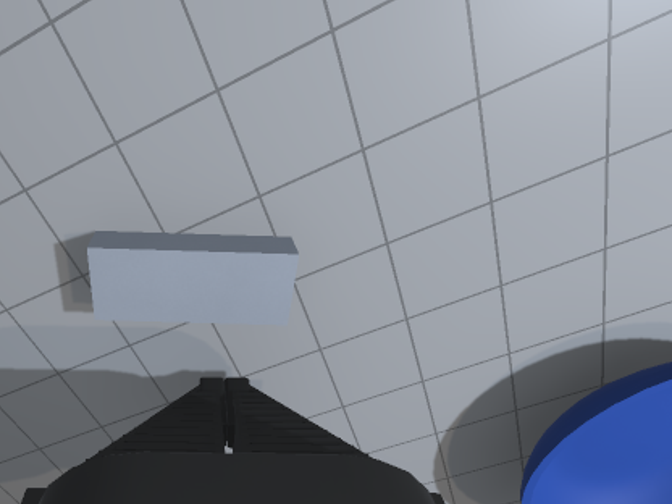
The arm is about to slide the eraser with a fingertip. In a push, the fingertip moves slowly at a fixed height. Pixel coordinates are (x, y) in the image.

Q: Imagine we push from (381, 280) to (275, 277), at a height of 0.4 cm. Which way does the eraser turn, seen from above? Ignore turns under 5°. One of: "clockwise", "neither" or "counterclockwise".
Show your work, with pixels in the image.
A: In the image, it goes mostly left.
The center of mass is at (192, 278).
The push's line passes through the center of mass.
Pushing left, through the center of mass, slides it with almost no turn.
Answer: neither
